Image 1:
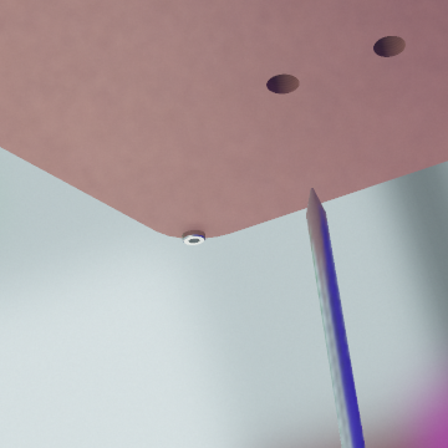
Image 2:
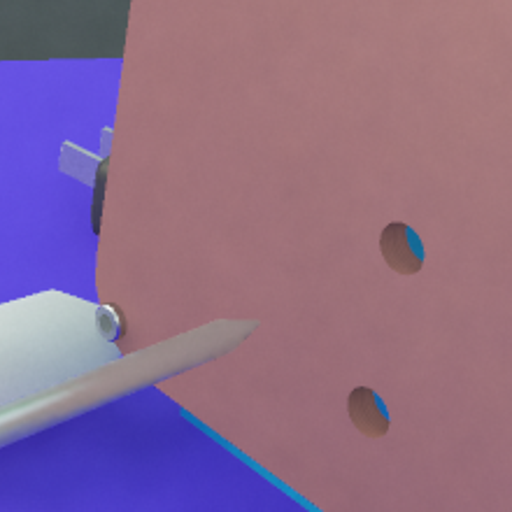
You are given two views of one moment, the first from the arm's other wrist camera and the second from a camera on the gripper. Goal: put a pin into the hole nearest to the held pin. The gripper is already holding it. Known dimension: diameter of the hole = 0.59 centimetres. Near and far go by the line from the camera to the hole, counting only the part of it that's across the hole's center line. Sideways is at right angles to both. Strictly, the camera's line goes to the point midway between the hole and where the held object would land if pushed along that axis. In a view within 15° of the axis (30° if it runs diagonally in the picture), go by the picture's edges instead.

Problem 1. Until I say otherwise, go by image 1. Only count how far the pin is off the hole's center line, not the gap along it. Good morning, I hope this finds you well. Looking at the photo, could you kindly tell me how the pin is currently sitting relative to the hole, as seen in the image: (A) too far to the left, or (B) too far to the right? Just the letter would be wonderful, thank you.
B

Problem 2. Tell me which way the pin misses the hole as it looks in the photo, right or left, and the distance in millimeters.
Right, 2.1 millimeters

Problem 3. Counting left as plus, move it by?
2.1 mm

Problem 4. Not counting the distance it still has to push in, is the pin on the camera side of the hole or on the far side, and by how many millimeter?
On the camera side, 0.8 mm.

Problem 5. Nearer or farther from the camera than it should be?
nearer

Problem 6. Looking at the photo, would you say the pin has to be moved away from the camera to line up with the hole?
Yes
